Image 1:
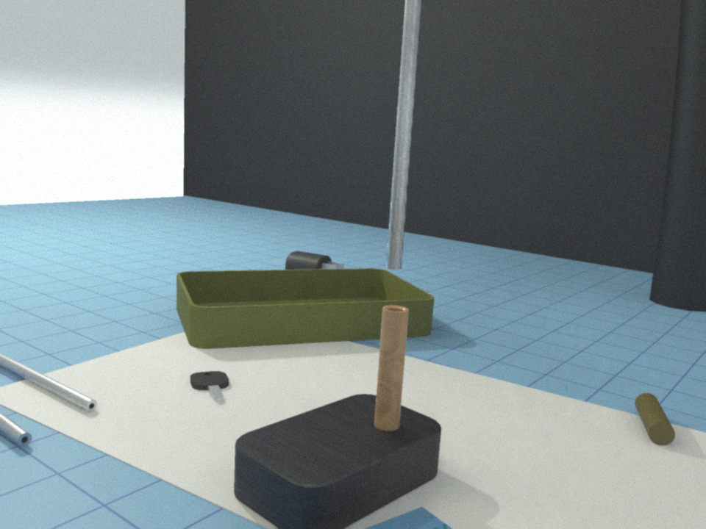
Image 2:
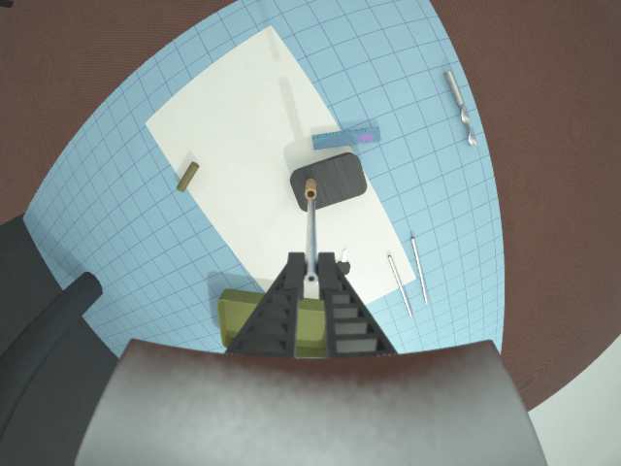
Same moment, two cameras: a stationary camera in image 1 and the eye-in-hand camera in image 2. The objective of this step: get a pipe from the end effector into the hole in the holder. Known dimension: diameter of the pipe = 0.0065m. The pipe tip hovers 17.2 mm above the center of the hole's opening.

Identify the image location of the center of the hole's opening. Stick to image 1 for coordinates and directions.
[395, 308]
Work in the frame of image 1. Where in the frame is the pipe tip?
[393, 268]
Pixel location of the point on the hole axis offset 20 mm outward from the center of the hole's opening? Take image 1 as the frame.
[399, 262]
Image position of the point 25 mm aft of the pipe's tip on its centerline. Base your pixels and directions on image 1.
[398, 209]
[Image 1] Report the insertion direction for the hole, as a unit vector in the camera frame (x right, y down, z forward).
[-0.06, 0.98, 0.19]
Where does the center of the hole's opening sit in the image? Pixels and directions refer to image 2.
[310, 194]
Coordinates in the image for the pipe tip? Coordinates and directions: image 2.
[311, 201]
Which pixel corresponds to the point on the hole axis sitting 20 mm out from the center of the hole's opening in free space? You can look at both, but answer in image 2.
[310, 199]
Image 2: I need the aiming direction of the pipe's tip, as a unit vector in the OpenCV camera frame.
[0.00, -0.39, 0.92]
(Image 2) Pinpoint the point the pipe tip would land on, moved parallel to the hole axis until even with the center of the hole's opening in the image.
[311, 196]
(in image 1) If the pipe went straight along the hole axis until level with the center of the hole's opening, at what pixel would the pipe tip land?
[390, 307]
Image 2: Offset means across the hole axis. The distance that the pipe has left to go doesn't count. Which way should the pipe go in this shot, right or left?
It should go left.
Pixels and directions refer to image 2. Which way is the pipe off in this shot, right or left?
It's off to the right.
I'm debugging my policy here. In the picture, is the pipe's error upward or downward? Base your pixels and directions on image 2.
Downward
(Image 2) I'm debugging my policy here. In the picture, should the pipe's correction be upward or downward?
Upward
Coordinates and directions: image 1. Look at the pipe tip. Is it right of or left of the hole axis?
Left
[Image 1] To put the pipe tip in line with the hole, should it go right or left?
Right
